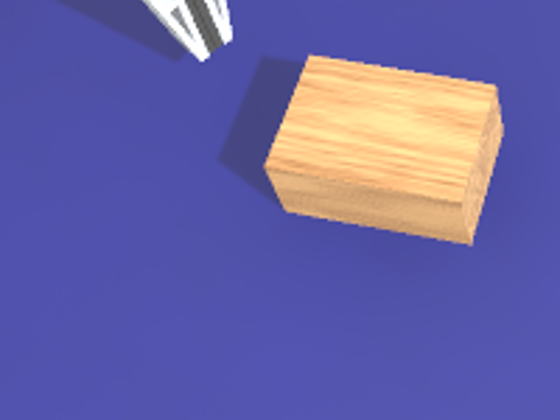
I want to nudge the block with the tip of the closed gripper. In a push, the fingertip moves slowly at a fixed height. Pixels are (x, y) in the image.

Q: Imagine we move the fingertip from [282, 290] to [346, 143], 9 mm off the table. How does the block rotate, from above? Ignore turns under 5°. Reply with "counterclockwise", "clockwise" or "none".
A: clockwise
